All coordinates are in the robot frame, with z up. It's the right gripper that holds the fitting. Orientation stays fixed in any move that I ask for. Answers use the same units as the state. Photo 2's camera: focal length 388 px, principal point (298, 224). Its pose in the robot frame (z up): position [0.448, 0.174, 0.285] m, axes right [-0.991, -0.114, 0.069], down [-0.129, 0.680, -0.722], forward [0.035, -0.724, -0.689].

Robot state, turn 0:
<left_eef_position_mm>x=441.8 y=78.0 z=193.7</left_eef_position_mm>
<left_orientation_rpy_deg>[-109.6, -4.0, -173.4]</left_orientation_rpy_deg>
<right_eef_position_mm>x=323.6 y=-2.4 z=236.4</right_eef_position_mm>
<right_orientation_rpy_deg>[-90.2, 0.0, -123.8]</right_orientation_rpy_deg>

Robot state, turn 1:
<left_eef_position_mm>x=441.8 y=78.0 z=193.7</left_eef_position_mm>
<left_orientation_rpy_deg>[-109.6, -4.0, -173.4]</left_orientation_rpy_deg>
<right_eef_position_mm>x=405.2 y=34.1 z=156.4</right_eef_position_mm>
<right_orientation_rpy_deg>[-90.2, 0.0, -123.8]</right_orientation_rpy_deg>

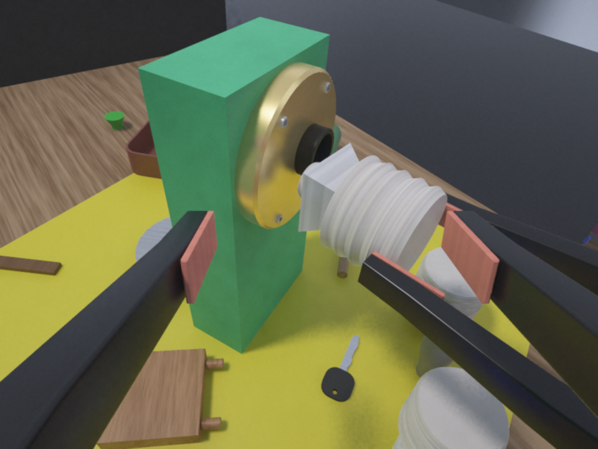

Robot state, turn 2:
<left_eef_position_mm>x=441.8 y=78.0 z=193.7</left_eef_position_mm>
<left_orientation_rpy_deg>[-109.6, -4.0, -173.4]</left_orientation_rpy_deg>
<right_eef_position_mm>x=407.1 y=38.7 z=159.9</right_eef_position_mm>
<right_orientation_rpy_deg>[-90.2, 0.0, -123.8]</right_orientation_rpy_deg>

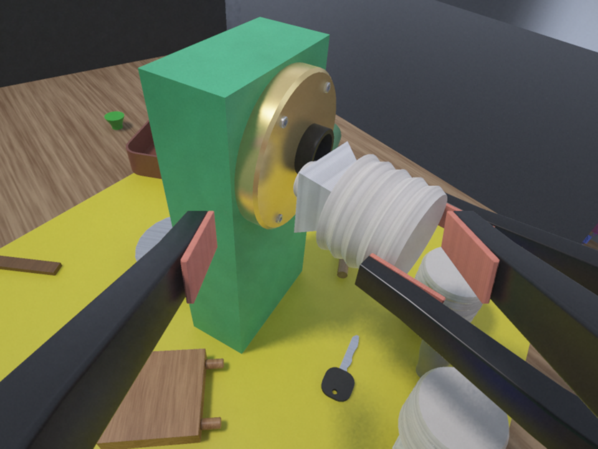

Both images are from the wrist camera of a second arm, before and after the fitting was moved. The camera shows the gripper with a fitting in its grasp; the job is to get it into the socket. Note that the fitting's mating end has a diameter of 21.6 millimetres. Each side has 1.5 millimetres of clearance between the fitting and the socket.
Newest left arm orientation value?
[-109.6, -4.0, -173.4]
